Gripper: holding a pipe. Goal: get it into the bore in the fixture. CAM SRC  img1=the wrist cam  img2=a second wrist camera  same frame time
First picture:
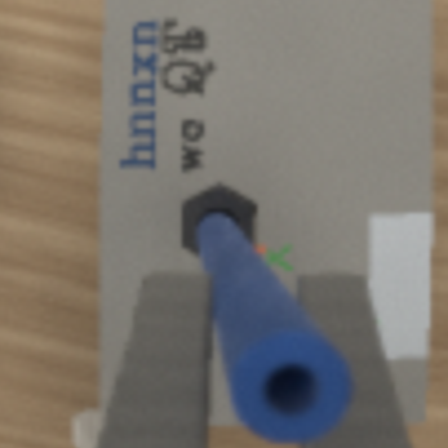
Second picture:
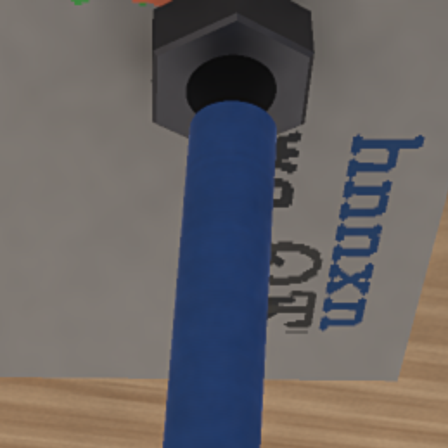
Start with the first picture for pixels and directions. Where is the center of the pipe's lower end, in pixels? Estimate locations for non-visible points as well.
[217, 233]
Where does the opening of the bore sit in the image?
[218, 228]
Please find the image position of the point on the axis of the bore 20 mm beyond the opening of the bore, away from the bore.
[214, 249]
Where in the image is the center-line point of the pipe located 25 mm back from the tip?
[222, 246]
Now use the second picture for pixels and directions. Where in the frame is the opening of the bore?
[231, 91]
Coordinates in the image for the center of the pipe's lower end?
[233, 131]
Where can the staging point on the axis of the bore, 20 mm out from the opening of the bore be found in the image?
[237, 260]
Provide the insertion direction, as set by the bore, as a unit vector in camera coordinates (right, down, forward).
[0.01, -0.85, 0.52]
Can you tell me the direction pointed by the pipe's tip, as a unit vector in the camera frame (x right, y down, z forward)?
[0.08, -0.91, 0.42]
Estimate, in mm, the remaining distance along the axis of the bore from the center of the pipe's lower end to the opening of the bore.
5.2 mm
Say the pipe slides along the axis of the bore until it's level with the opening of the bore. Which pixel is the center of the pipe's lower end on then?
[231, 90]
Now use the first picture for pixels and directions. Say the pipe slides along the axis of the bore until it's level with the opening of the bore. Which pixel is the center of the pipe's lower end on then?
[218, 228]
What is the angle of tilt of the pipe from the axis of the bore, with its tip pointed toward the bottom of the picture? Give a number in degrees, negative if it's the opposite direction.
7
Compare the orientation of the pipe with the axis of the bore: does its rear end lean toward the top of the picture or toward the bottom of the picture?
up
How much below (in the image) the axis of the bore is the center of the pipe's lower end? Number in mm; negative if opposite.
0.1
